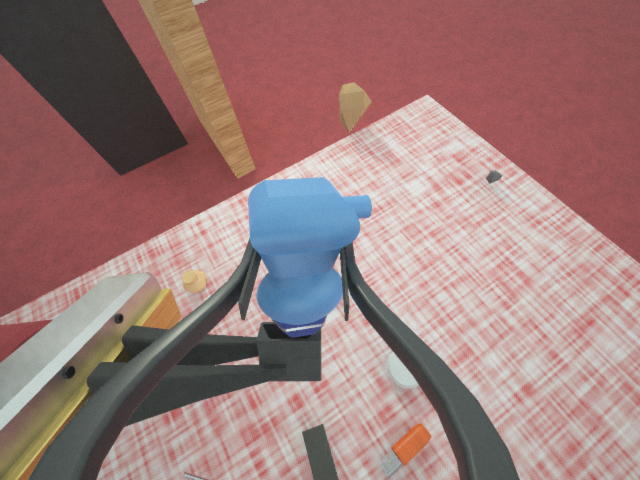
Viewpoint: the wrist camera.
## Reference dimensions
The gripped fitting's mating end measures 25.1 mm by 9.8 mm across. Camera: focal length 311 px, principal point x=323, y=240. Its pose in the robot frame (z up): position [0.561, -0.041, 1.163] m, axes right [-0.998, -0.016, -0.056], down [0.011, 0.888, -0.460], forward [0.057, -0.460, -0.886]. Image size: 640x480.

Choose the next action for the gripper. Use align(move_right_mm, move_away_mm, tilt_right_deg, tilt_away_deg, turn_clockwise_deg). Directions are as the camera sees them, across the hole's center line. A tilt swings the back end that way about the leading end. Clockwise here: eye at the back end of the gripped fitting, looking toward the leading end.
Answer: align(-5.4, 4.1, 0, 3, 13)
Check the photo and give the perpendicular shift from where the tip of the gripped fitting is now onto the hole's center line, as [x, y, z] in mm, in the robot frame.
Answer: [5.9, -2.6, -1.9]
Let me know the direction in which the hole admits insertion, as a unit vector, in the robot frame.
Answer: [0.03, 0.62, -0.78]
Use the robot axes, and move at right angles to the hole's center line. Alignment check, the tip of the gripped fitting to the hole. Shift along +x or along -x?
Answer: +x
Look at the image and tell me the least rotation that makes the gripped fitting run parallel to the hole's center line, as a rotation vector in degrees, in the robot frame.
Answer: [3, 1, 1]
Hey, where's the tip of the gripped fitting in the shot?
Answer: x=302, y=330
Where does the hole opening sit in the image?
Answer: x=290, y=331
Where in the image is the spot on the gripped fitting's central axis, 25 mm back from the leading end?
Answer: x=301, y=282
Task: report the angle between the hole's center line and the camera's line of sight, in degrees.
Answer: 50
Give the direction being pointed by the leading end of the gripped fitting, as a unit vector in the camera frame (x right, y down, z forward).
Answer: [-0.01, 0.89, 0.46]
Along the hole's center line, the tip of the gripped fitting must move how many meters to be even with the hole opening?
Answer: 0.0032 m
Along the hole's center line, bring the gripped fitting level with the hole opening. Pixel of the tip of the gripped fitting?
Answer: x=302, y=336
